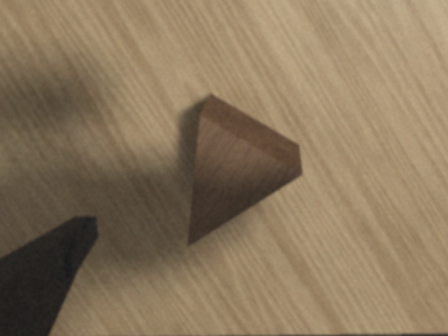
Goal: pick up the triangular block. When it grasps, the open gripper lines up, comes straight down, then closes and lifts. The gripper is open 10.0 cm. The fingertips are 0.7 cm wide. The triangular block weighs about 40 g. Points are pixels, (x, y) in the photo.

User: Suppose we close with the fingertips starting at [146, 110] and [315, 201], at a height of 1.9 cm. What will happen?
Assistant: It's held firmly, and lifts cleanly.
